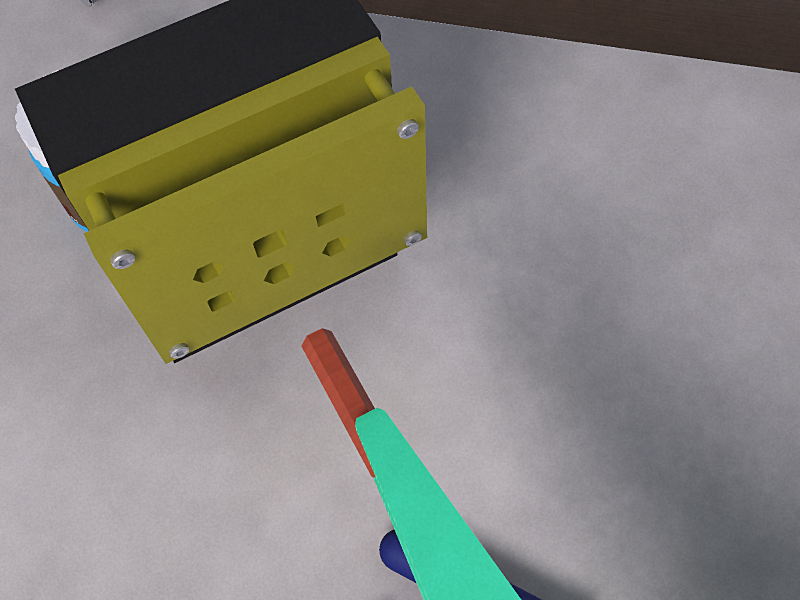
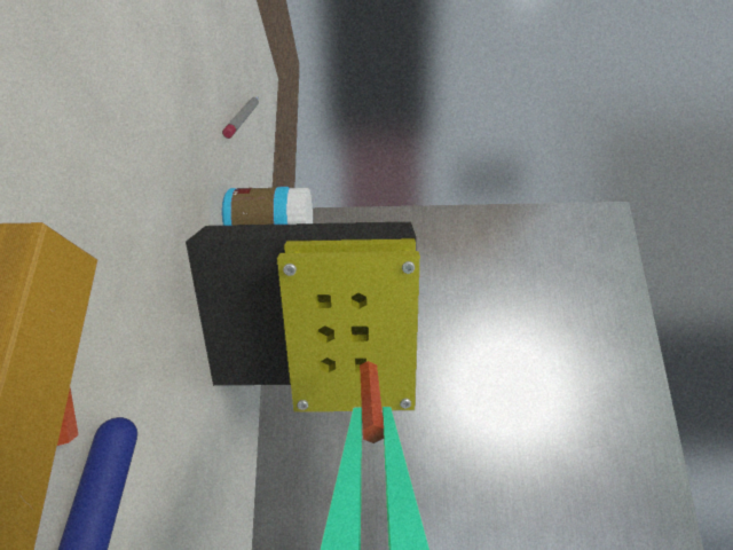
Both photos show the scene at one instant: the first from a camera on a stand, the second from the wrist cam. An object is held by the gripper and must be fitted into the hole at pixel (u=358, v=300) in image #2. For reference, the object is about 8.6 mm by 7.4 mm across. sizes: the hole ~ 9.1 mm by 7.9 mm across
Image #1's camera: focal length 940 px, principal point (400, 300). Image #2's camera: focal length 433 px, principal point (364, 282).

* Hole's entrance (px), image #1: (208, 272)
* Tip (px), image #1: (316, 338)
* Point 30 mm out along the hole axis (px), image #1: (253, 362)
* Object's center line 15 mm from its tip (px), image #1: (342, 385)
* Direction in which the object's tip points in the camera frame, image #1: [-0.47, -0.76, 0.44]
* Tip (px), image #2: (368, 369)
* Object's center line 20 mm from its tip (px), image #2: (370, 398)
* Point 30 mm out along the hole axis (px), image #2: (357, 331)
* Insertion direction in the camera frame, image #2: [0.01, -0.39, 0.92]
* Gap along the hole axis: 33.7 mm
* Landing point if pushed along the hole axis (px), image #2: (368, 330)
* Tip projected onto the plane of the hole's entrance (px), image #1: (261, 238)

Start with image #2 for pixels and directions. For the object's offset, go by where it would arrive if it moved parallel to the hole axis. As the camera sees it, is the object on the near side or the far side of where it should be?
the far side

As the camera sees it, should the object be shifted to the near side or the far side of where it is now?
the near side

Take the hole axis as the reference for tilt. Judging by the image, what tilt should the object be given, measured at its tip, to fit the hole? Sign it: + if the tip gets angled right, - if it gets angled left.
2.4°

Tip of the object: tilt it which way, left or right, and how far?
2.4° to the right

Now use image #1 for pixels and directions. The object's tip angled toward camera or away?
away
